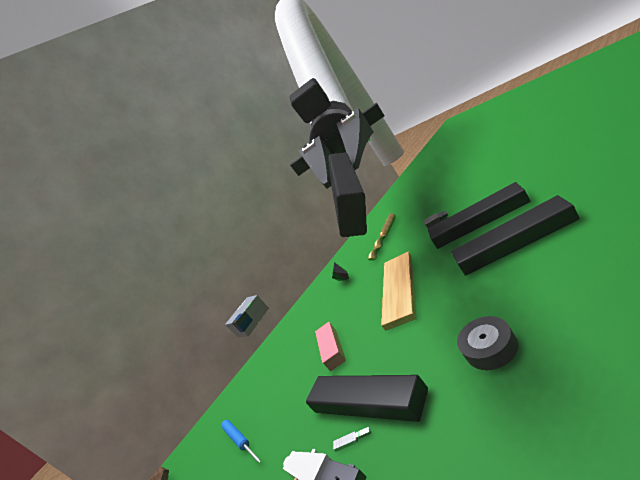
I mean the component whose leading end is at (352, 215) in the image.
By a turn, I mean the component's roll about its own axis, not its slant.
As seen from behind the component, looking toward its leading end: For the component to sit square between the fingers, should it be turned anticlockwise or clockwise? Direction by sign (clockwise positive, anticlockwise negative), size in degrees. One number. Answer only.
29.5

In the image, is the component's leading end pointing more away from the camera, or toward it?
Toward

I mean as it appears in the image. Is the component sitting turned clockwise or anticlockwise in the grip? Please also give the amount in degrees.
29.5° clockwise
